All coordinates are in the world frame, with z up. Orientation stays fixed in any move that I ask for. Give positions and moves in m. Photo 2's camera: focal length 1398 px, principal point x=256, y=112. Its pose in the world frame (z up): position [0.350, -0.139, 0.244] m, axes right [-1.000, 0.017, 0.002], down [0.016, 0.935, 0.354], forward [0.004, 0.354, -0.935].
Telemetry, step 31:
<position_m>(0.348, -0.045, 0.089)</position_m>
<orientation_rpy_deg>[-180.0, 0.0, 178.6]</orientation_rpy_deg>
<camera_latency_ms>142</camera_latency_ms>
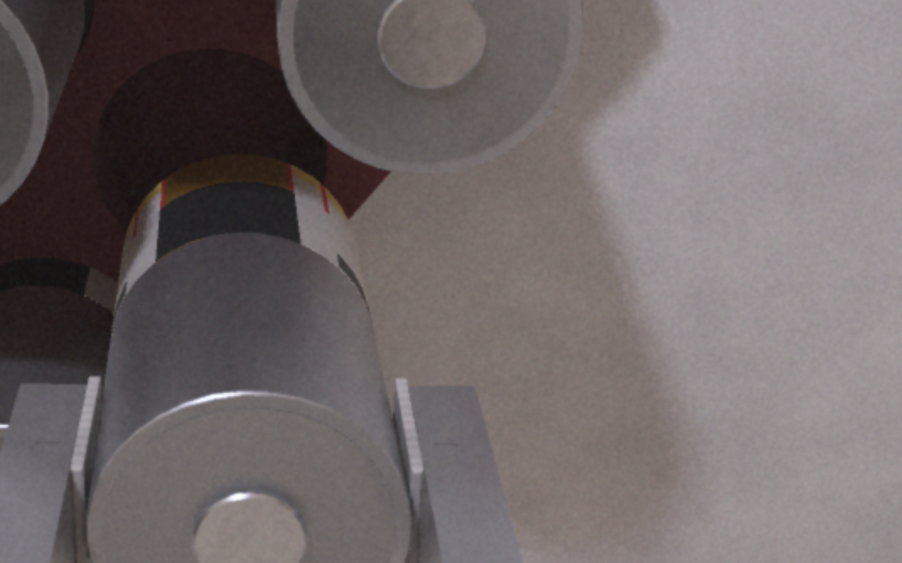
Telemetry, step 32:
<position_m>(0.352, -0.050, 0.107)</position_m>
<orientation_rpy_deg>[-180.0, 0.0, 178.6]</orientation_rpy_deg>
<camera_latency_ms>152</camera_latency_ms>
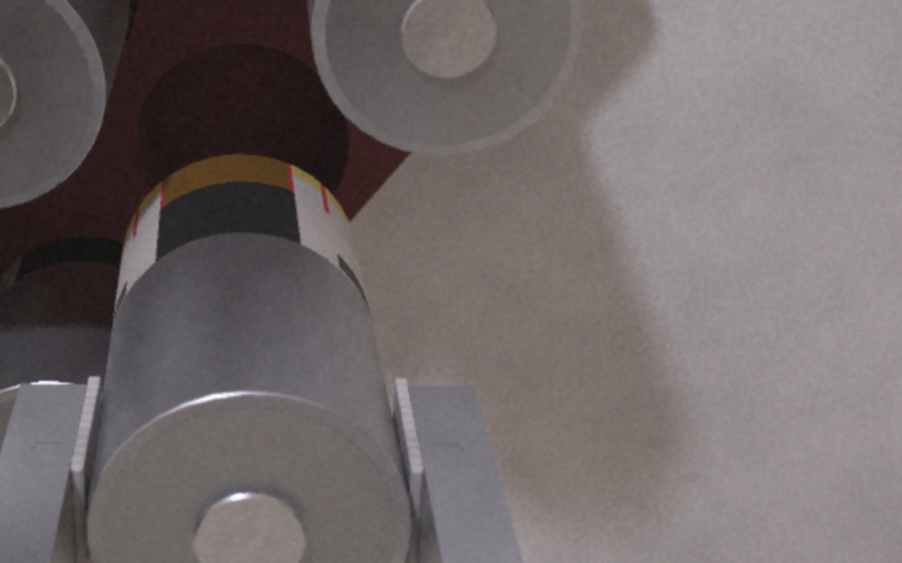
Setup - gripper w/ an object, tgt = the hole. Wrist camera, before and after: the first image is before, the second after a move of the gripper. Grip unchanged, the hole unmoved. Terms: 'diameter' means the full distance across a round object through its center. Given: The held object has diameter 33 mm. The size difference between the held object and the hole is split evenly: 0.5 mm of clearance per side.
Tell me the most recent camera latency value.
152 ms
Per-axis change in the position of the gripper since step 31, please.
(0.004, -0.005, 0.018)
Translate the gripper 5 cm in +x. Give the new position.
(0.402, -0.050, 0.107)
